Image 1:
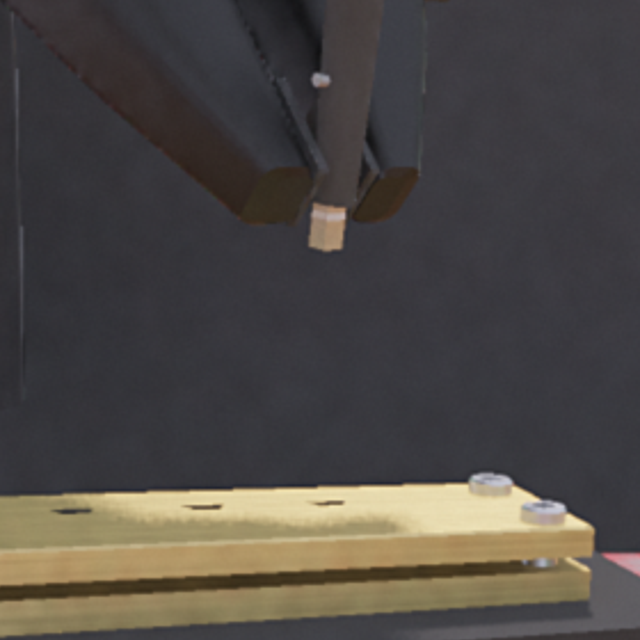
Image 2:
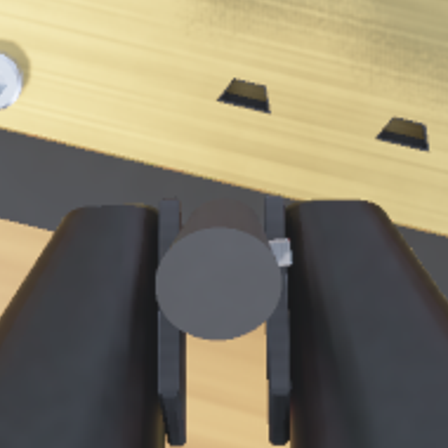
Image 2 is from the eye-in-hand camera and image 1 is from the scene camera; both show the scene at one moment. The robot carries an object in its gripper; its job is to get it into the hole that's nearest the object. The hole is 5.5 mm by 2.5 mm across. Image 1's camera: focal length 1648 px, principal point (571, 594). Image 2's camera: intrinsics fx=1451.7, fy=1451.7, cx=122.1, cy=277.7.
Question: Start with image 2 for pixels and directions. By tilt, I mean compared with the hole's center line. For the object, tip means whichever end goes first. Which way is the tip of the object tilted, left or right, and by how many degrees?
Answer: Left, 2 degrees
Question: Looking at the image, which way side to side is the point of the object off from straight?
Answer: Left
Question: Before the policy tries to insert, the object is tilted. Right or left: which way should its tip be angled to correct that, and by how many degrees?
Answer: Right, 2 degrees
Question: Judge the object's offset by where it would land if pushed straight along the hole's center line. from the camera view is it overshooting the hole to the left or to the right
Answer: to the left
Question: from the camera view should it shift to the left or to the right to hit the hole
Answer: to the right
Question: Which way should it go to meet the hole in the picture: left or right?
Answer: Right
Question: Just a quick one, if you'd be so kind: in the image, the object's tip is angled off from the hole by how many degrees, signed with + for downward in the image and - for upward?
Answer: +12°
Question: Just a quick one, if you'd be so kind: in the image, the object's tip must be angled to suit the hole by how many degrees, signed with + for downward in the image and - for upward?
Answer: -12°
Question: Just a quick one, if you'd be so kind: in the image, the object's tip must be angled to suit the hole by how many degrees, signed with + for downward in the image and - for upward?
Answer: -12°
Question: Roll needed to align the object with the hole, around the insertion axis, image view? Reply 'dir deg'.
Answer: cw 20
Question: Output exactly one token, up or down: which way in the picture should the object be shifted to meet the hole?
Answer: up
